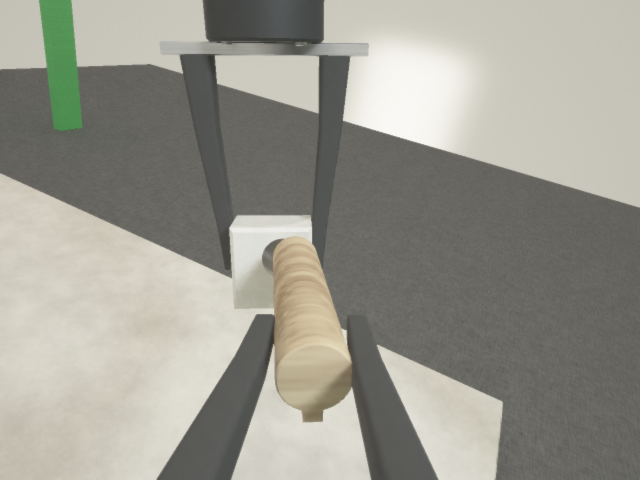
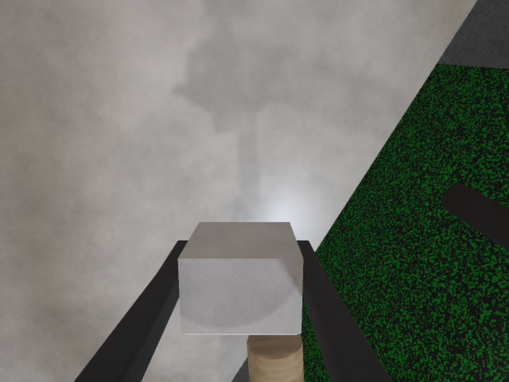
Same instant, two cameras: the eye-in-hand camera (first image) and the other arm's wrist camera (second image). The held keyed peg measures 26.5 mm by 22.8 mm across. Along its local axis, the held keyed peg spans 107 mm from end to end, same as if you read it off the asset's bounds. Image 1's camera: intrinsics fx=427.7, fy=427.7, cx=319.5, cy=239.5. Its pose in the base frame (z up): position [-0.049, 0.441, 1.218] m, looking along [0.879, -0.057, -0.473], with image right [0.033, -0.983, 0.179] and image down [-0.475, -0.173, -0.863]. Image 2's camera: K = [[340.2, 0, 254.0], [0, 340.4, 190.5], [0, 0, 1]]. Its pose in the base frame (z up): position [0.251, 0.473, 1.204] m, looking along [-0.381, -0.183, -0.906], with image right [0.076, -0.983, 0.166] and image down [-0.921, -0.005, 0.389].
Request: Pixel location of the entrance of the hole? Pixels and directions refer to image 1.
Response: (283, 258)
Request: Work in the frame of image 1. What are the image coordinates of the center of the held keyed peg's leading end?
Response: (295, 256)
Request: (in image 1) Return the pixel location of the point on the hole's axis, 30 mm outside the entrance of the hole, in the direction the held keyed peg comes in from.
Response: (281, 279)
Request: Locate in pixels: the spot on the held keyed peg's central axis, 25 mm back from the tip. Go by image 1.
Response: (297, 274)
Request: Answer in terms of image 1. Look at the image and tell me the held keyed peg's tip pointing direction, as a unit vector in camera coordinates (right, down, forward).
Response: [-0.11, -0.29, 0.95]
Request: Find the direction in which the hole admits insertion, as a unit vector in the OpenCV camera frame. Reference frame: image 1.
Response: [-0.04, -0.28, 0.96]
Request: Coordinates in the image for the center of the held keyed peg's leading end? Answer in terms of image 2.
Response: (274, 339)
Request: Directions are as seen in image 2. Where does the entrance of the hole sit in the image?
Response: (258, 313)
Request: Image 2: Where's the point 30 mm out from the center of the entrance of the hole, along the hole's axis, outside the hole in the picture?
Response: (258, 376)
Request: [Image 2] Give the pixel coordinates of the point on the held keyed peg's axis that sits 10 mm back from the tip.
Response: (275, 360)
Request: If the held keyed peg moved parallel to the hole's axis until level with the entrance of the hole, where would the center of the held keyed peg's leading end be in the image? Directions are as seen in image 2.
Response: (274, 319)
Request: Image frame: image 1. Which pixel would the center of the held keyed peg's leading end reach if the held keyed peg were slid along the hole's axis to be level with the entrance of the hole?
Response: (295, 251)
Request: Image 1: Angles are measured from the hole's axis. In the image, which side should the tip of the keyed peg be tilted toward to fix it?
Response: Right
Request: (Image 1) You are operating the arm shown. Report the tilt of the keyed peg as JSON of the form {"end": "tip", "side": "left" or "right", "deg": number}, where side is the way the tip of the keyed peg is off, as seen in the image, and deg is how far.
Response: {"end": "tip", "side": "left", "deg": 4}
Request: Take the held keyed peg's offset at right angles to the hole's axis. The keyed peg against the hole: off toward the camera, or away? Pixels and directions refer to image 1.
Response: toward the camera
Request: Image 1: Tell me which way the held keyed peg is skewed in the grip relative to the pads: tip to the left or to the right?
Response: left
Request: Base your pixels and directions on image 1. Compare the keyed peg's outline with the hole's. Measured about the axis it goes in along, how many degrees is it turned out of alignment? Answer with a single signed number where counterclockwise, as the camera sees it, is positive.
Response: -3 degrees
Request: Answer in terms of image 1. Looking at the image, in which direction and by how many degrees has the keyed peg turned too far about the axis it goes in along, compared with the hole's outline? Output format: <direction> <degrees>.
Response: clockwise 3
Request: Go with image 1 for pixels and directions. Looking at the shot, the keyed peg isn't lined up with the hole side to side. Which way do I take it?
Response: Left
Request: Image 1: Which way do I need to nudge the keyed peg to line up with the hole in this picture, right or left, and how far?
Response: Left, 6.1 mm
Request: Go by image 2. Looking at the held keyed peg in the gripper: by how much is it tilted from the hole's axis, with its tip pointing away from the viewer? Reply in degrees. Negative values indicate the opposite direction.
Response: 0
